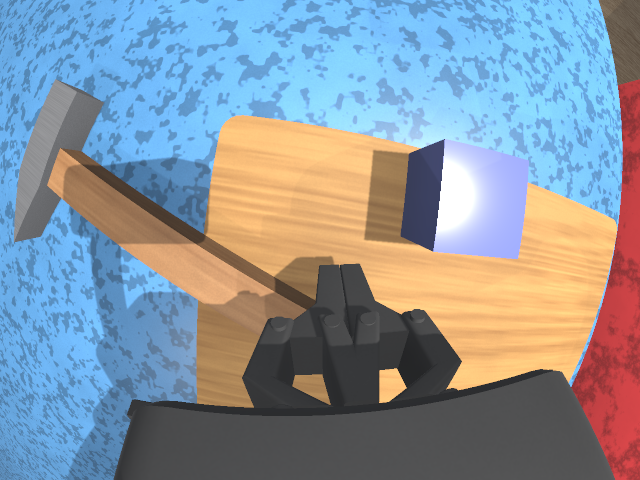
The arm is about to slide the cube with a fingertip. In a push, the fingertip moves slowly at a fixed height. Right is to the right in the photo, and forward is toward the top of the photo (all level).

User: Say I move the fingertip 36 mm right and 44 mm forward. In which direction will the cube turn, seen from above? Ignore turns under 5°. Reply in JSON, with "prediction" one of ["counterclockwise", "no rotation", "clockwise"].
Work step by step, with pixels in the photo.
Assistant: The push goes from (339, 284) to (430, 173).
In the photo, it goes mostly up.
The center of mass is at (461, 201).
The push's line passes left of the center of mass.
Pushing up, left of the center of mass, turns it clockwise.
Answer: {"prediction": "clockwise"}

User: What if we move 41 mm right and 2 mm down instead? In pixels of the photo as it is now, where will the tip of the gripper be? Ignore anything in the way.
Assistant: (436, 280)

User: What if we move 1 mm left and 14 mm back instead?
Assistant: (336, 318)
